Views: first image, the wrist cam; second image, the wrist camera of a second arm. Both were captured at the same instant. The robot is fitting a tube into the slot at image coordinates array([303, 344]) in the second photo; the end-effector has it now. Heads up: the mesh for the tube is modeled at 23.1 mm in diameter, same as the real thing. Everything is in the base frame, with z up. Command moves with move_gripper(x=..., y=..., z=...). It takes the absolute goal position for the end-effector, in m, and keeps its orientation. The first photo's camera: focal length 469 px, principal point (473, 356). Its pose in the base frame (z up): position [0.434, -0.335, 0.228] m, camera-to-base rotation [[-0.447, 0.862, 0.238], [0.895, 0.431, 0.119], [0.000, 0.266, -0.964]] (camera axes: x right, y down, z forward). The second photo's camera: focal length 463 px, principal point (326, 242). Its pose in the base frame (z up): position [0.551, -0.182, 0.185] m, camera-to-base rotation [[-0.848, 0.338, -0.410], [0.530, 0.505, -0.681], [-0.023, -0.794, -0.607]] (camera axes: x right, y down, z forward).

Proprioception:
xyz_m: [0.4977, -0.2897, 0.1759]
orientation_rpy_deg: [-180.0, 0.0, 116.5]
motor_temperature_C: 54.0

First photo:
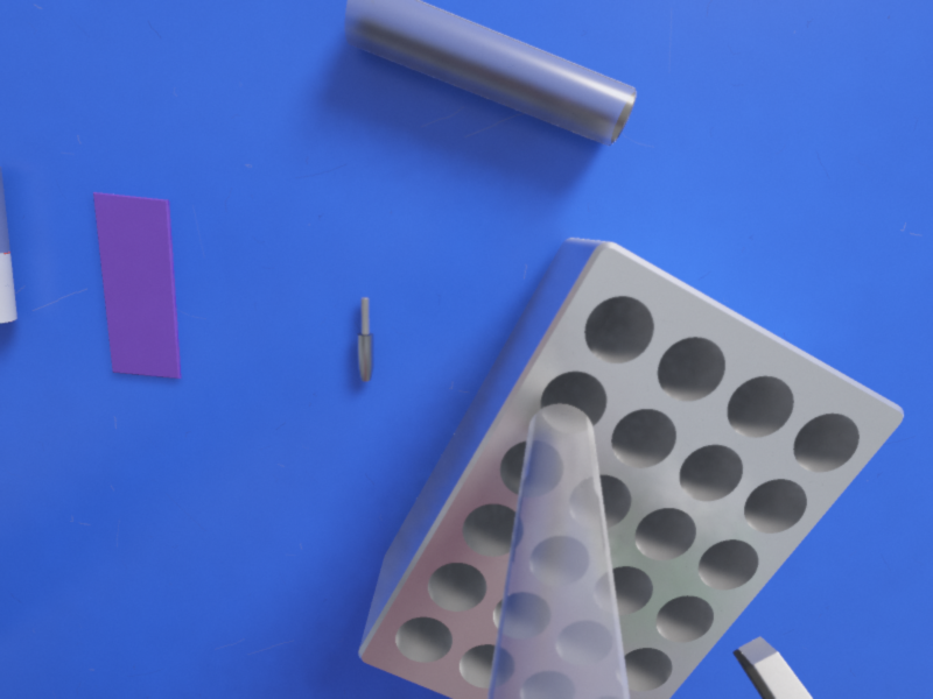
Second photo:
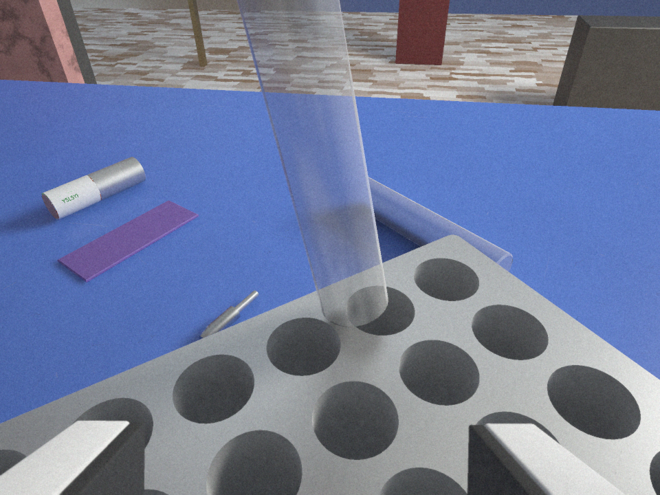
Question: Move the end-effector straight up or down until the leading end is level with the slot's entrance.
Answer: move_gripper(x=0.4977, y=-0.2897, z=0.1690)
